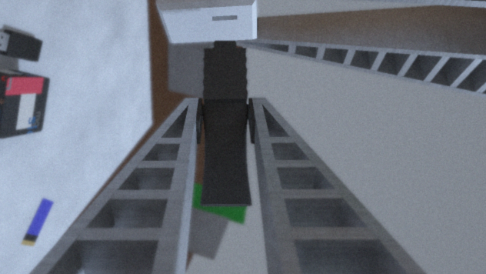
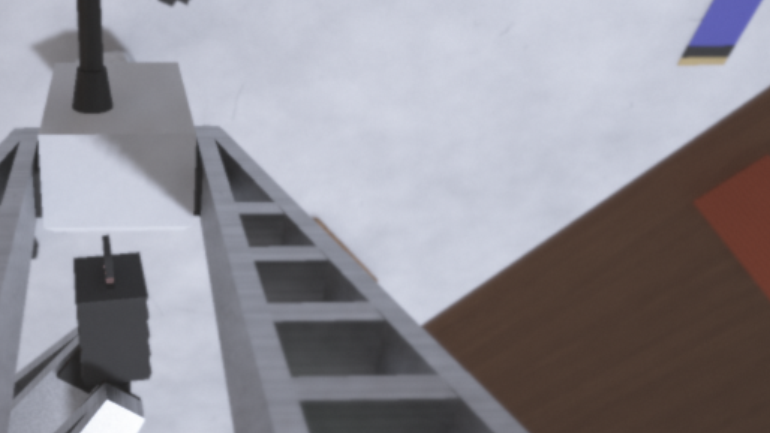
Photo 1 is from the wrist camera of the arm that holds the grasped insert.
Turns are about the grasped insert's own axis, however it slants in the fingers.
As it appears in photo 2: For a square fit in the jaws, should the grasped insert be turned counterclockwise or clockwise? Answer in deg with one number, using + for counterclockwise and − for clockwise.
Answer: 0
